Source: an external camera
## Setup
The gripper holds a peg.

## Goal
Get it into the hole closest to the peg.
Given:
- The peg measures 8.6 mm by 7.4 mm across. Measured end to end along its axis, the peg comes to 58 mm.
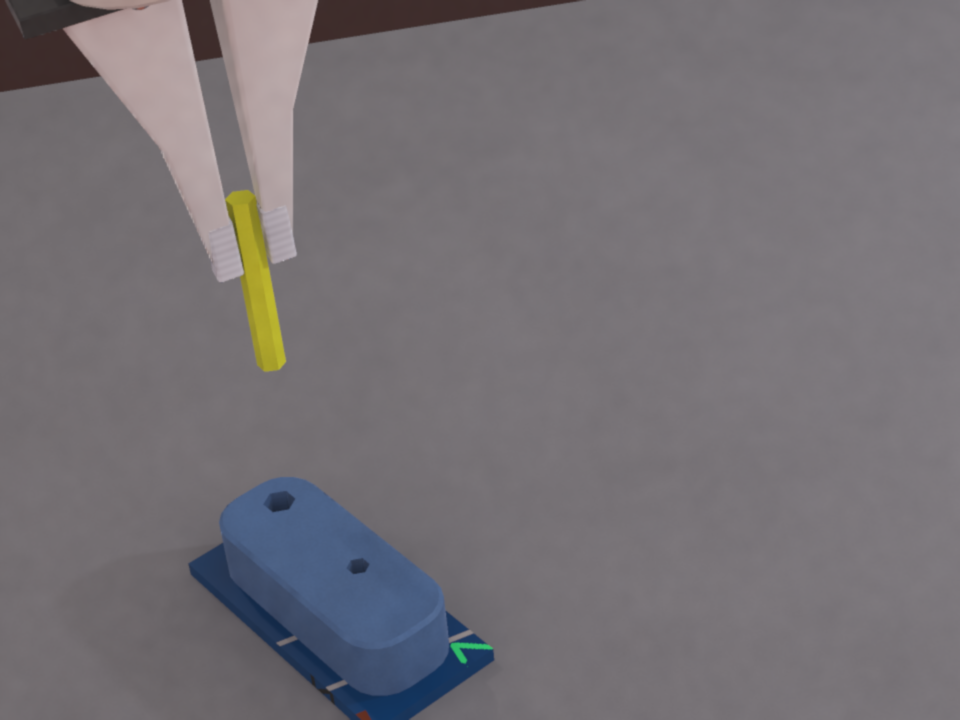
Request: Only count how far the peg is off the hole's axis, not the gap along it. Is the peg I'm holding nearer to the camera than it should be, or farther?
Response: It's farther than it should be.

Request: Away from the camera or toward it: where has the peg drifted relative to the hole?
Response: Away from it

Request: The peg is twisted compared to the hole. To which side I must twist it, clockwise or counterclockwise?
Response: Counterclockwise

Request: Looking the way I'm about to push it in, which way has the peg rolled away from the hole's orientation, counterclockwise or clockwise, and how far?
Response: Clockwise, 5°.

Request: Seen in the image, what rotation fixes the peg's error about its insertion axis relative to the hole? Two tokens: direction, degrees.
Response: anticlockwise 5

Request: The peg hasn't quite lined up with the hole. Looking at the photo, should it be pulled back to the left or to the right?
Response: It should be pulled back to the left.

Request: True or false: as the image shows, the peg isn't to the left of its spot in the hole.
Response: True

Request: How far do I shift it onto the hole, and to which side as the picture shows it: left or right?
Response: 4.9 mm to the left

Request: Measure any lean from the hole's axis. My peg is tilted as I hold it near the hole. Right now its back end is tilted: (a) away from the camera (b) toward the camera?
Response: a
